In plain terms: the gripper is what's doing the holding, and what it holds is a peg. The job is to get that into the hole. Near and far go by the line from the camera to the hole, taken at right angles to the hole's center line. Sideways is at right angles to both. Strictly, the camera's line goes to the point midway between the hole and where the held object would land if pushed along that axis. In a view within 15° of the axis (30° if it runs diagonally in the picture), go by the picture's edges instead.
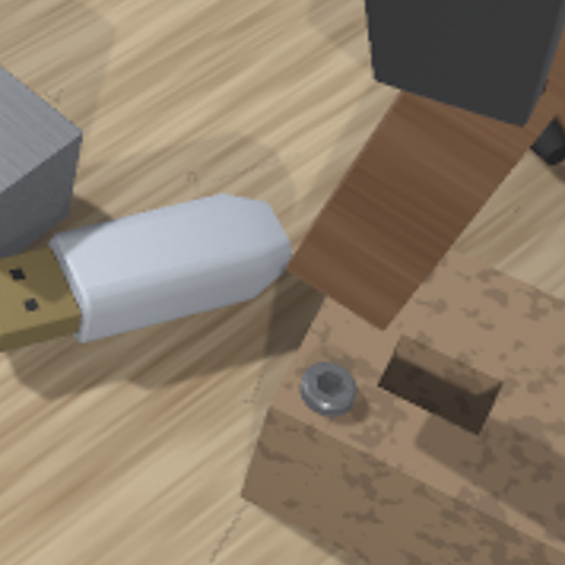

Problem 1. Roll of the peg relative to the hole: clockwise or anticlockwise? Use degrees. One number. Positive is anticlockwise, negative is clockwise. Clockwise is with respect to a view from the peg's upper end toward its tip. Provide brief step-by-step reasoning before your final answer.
Across its tip, its midline runs from (304, 250) to (389, 303)
Matched to the hole, that would run from (303, 250) to (389, 303)
So it's rolled about 1° clockwise
So: -1

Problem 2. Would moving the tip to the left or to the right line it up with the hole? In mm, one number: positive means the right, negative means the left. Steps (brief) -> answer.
Tip at (346, 276), hole at (440, 384)
Gap along the axis ≈ 15.5 mm
Pushed straight in, it lands at (320, 351)
Its miss has a component of 123.8 px to the left
Scale that way ≈ 8.22 px/mm
Offset = 123.8 / 8.22 = 15.1 mm
So: 15.1

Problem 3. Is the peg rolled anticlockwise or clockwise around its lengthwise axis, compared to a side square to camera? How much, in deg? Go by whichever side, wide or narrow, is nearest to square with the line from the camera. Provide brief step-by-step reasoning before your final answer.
Across its tip, its midline runs from (304, 250) to (389, 303)
Square to the camera, that would run from (306, 247) to (387, 307)
So it's rolled about 6° anticlockwise
So: Anticlockwise, 6 degrees

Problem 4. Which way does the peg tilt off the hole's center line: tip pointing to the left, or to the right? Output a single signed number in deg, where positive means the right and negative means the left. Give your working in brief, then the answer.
Tip at (346, 276)
30 mm back along its center line: (443, 143)
If it were straight, that would be at (404, 111)
The difference has a component of 48.5 px to the right
At about 9.39 px/mm, that's 48.5 / 9.39 = 5.2 mm
Its upper end leans asin(5.2 / 30) = 10° that way, so its tip points to the left
So: -10

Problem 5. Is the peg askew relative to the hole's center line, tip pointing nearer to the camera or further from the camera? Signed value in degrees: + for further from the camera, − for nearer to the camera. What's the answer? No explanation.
4
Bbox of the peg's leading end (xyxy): [291, 229, 400, 326]
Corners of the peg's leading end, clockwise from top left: (316, 229), (400, 282), (377, 326), (291, 271)
